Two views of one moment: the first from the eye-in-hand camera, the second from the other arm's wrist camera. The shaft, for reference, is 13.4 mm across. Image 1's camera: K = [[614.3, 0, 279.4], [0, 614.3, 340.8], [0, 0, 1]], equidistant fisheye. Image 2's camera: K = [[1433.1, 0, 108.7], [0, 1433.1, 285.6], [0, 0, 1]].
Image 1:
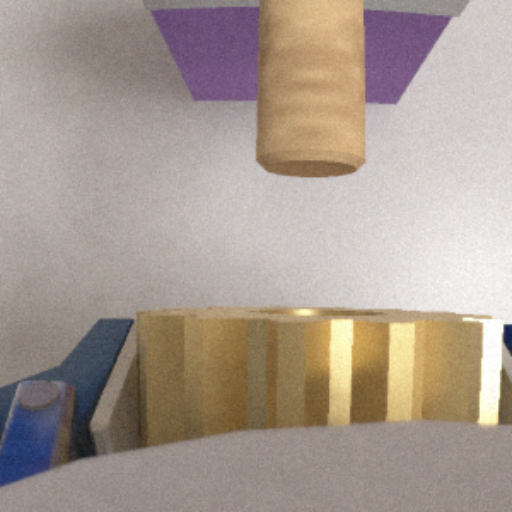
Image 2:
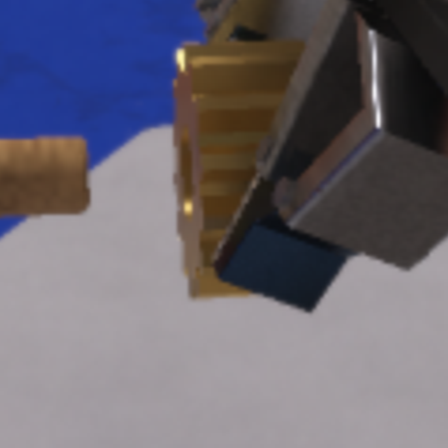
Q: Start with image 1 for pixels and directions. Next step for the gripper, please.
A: It's lined up and straight, so guide it straight on.
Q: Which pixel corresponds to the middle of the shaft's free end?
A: (310, 169)
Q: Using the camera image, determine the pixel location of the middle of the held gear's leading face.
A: (319, 312)
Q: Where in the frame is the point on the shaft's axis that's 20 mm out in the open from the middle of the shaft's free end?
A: (308, 332)
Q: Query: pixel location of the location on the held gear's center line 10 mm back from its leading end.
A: (317, 392)
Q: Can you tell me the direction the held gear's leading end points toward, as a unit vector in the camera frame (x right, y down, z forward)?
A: [0.01, -1.00, -0.09]
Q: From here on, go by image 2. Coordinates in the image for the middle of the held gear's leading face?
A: (186, 173)
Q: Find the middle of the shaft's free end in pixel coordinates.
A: (87, 174)
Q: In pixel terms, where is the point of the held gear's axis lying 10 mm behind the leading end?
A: (243, 170)
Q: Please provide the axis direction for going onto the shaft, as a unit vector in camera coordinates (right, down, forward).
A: [-1.00, 0.05, -0.06]
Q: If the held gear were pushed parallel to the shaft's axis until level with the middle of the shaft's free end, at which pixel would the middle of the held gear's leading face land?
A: (87, 177)
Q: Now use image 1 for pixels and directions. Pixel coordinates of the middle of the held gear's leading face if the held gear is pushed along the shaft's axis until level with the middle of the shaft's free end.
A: (320, 171)
